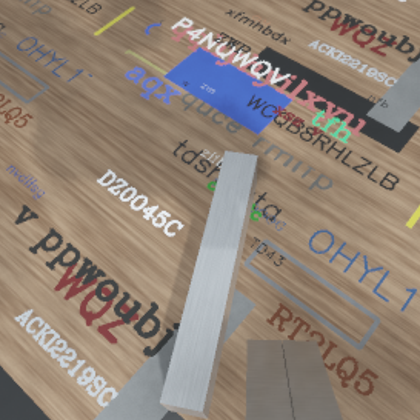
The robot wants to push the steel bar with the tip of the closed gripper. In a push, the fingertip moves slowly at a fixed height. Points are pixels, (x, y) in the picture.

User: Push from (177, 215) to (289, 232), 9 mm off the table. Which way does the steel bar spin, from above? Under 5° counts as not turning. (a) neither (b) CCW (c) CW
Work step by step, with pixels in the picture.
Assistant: In the picture, it goes mostly right.
The center of mass is at (217, 272).
The push's line passes above the center of mass.
Pushing right, above the center of mass, turns it clockwise.
Answer: c
